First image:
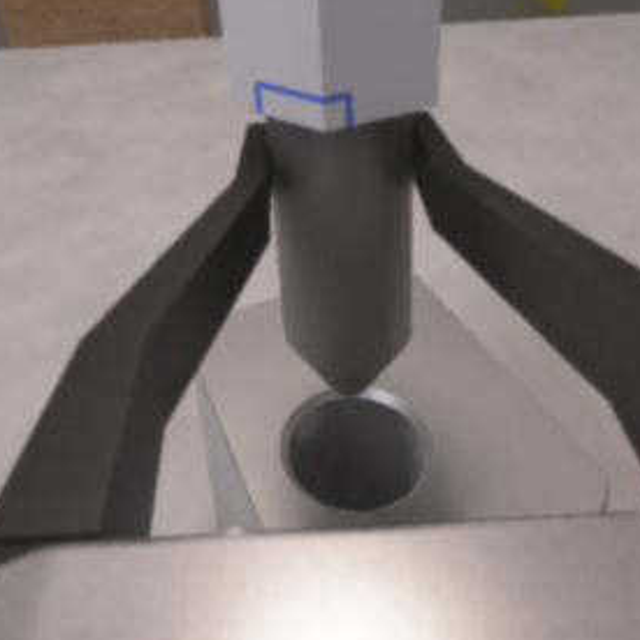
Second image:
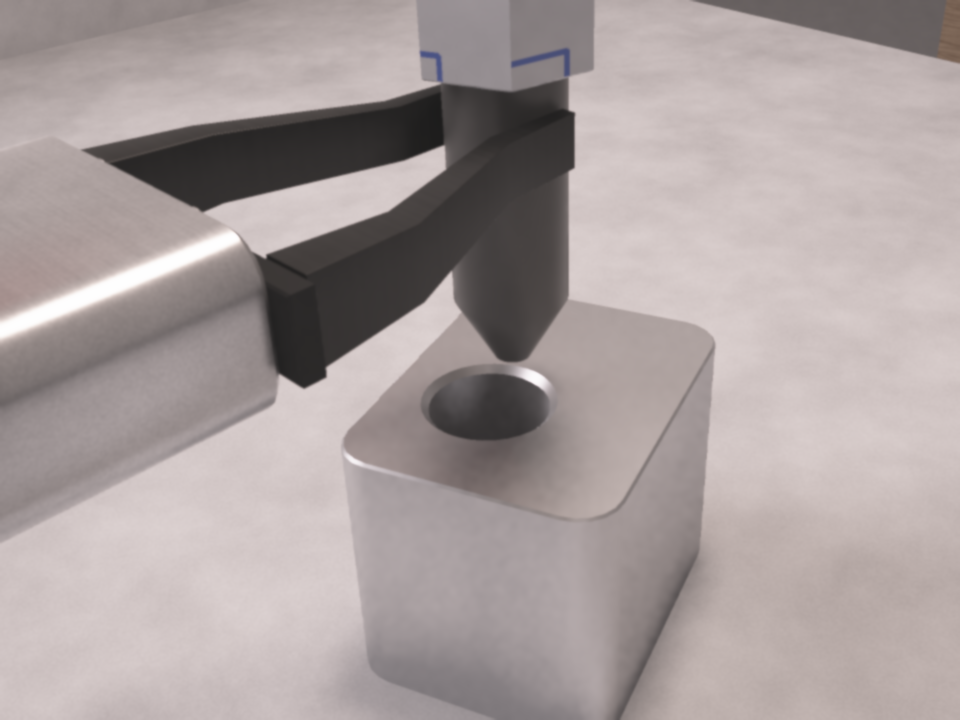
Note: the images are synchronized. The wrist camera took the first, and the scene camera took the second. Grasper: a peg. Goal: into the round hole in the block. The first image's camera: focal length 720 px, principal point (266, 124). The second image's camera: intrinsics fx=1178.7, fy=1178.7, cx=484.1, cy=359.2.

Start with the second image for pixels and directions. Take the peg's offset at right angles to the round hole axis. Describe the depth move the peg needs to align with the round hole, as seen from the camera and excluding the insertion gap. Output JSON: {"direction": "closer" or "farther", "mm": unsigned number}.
{"direction": "closer", "mm": 7}
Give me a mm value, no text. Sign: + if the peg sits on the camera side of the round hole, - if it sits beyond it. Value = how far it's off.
-7
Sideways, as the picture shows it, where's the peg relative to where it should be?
Too far right
